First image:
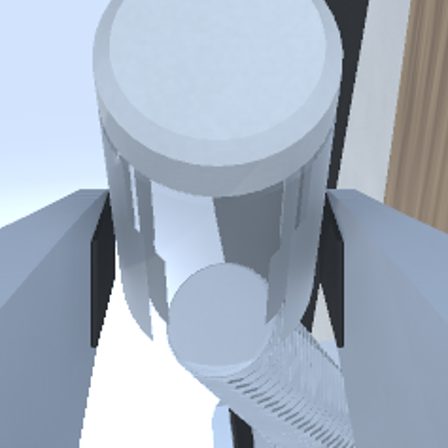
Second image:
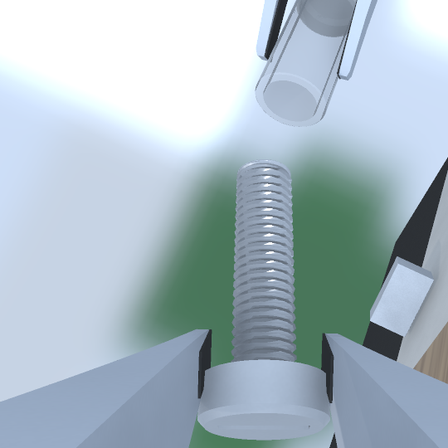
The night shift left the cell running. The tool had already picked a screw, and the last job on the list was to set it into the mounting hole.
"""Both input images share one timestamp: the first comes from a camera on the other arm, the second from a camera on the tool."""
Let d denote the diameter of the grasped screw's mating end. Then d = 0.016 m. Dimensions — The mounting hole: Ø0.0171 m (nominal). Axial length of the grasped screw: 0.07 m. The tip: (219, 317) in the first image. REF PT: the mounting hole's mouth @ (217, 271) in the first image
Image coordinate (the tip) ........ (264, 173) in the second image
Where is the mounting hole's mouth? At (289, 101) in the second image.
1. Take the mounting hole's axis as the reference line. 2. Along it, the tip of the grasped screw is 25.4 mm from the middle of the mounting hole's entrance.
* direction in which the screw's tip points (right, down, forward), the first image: [-0.32, -0.55, -0.77]
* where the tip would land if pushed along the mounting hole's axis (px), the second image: (290, 110)
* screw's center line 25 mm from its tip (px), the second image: (263, 251)
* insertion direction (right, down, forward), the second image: [0.32, -0.79, 0.53]
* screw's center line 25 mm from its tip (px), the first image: (272, 372)

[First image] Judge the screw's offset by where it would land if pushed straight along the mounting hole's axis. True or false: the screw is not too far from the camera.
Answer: False
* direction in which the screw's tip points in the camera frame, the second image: [0.00, -0.85, 0.53]
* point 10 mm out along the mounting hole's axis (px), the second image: (279, 125)
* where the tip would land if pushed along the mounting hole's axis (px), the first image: (219, 238)
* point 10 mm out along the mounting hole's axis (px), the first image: (217, 303)

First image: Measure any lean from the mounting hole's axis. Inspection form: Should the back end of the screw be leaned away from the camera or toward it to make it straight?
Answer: The back end should be leaned 2° toward the camera.

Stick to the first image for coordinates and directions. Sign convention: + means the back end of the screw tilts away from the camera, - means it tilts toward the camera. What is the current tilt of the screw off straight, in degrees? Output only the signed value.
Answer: +2

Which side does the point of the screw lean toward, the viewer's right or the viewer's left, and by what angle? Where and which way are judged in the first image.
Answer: The viewer's left, 18°

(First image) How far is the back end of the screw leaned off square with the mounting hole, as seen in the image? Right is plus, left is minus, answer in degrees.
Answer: 18°

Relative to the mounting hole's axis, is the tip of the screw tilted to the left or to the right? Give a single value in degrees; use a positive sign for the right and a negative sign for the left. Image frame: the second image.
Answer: -18
